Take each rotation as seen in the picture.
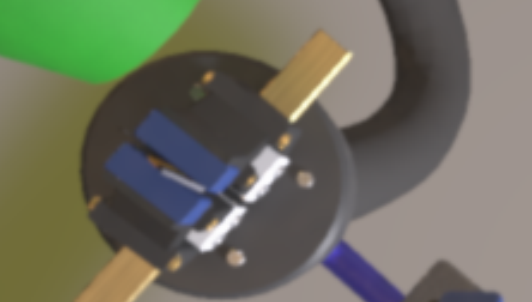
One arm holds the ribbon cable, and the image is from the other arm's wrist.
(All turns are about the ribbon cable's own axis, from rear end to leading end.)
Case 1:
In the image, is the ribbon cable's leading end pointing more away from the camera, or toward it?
toward

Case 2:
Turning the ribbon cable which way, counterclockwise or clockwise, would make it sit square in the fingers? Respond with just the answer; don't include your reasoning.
clockwise
